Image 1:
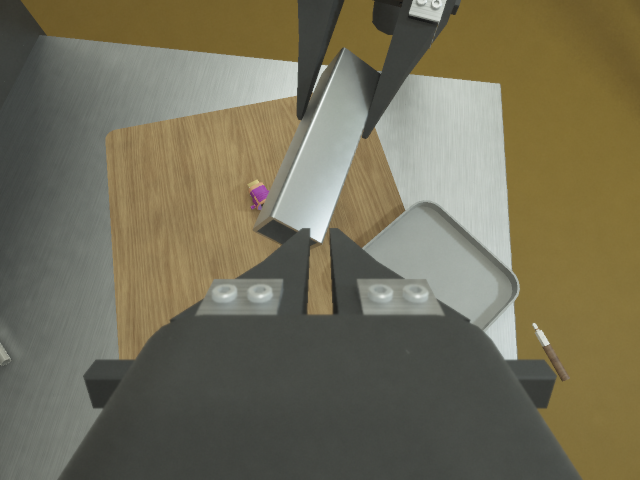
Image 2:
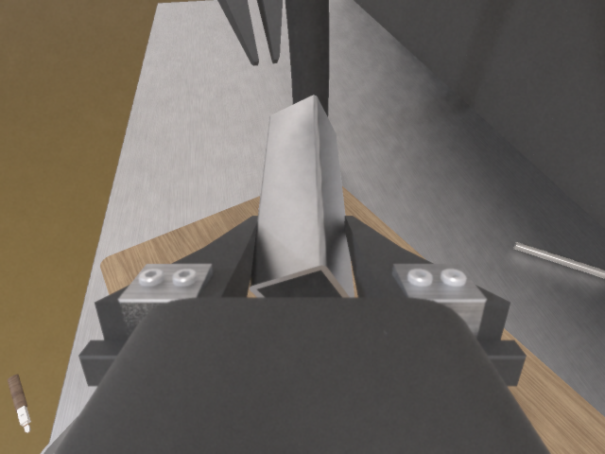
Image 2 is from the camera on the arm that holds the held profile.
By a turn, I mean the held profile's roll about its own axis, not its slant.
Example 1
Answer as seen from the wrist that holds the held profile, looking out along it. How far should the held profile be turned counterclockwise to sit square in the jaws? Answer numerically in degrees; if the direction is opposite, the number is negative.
-27
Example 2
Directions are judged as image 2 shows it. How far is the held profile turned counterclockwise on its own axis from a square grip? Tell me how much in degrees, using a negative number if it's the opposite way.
27
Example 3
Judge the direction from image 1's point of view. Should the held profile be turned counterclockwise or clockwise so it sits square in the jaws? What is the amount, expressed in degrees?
27° counterclockwise
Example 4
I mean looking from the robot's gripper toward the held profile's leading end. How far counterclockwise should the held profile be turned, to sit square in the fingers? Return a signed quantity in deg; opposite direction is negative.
-27
